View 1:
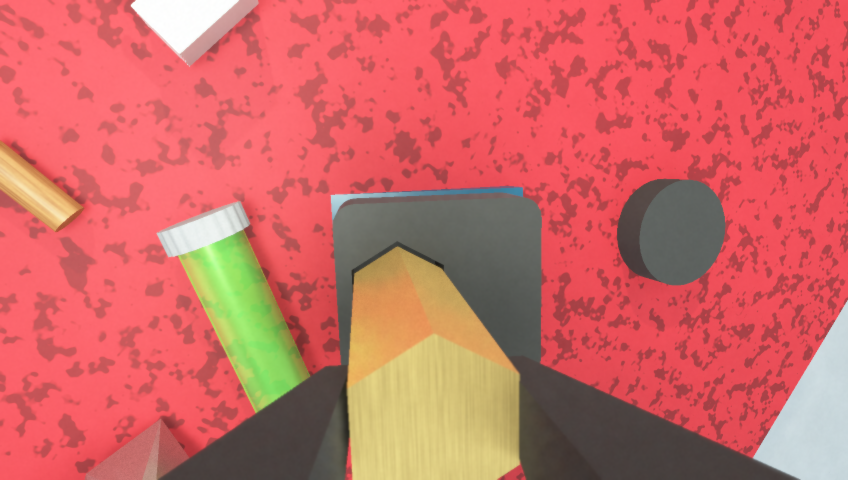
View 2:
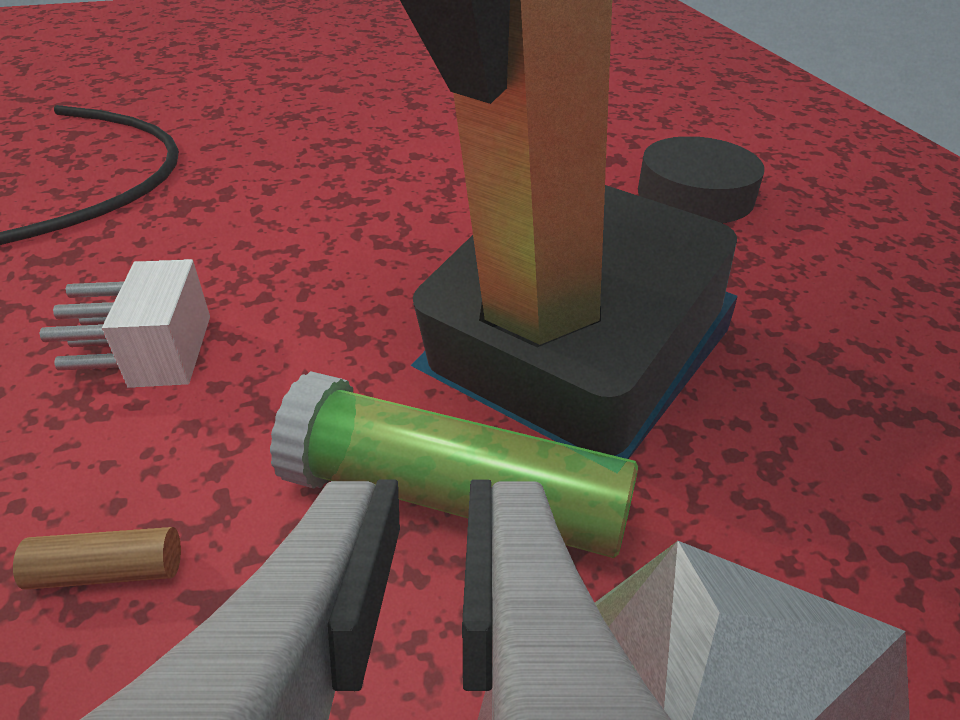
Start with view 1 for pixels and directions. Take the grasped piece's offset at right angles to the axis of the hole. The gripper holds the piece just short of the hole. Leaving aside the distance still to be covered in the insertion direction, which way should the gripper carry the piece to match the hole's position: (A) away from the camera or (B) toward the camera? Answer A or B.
B
